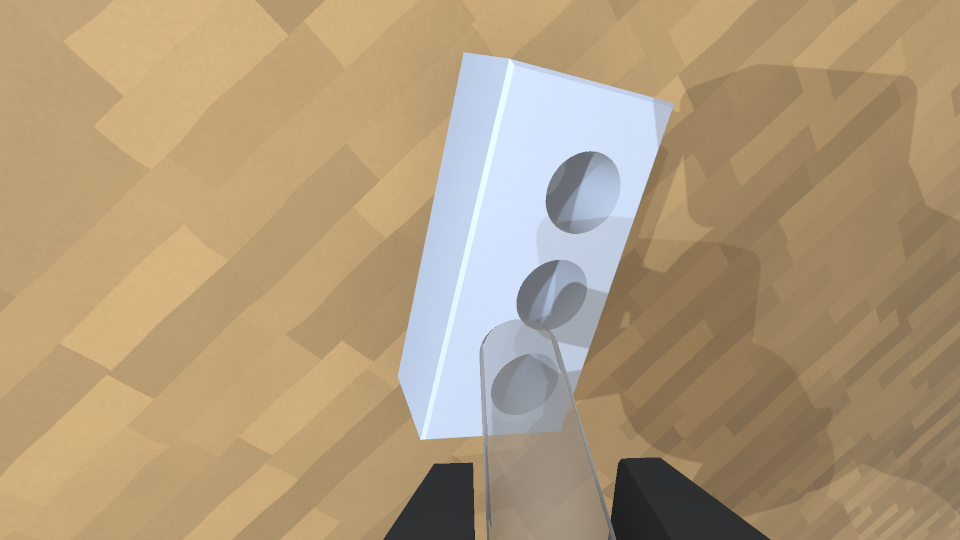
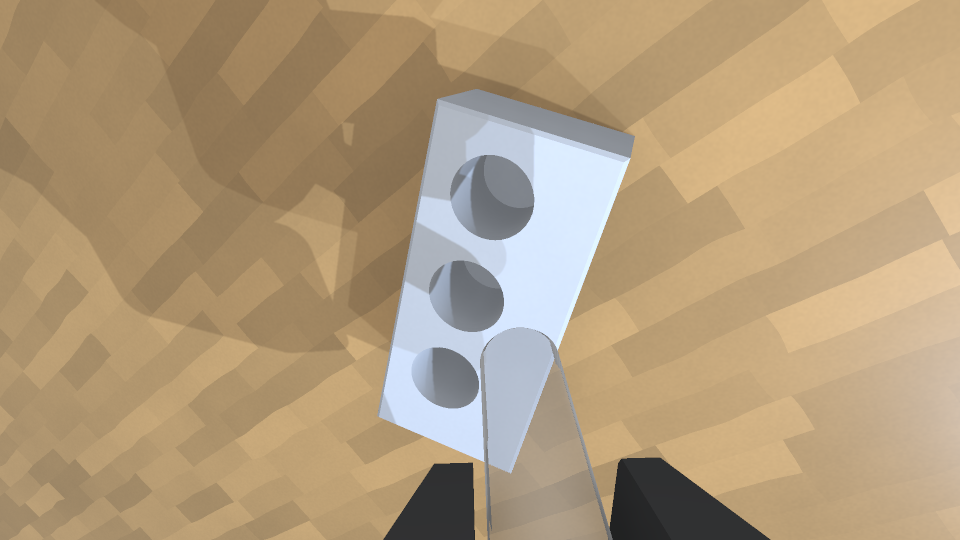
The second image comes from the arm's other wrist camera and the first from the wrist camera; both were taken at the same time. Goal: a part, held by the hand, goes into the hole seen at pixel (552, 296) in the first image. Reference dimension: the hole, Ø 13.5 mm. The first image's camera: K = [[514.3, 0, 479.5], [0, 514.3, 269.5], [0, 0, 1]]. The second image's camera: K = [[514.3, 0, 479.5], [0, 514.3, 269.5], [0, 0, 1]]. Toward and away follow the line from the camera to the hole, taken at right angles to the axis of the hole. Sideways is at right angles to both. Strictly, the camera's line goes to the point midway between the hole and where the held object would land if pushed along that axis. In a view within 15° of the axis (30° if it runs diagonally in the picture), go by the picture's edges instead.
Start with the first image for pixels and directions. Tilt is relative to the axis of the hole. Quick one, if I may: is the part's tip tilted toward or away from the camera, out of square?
Away
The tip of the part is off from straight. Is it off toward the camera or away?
away
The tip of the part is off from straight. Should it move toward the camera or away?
toward
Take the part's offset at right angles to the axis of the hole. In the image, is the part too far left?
Yes
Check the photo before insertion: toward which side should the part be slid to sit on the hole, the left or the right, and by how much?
The right, 9 mm
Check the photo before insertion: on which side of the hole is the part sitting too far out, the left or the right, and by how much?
The left, 9 mm
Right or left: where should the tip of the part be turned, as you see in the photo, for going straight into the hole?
left
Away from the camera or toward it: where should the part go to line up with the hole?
Away from it
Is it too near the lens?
Yes
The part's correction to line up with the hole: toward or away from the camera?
Away
